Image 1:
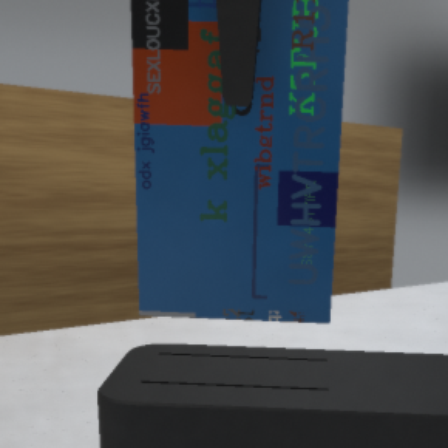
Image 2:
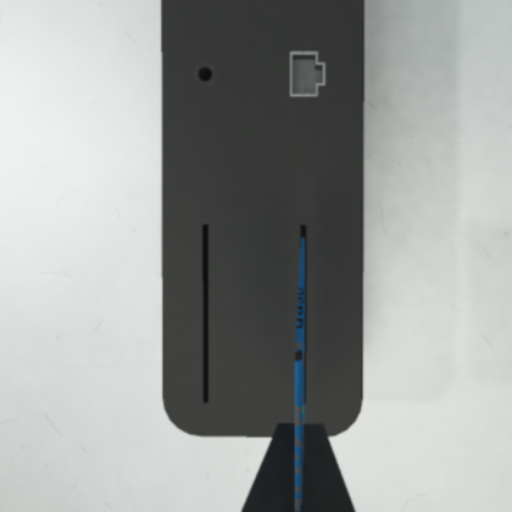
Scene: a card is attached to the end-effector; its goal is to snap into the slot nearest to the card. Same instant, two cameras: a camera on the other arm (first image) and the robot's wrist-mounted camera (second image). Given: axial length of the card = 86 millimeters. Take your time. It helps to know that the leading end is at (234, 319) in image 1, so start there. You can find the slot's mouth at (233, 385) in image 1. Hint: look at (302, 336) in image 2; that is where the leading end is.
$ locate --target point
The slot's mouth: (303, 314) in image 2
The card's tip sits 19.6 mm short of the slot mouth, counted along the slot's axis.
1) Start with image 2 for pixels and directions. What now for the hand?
It's lined up and straight, so push it straight in.
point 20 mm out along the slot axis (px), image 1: (234, 318)
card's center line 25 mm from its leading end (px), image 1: (235, 229)
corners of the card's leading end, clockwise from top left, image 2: (301, 242), (304, 242), (304, 429), (301, 429)
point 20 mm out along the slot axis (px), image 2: (302, 336)
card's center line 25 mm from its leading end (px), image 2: (302, 372)
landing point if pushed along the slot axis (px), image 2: (303, 314)
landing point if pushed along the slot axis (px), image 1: (233, 385)
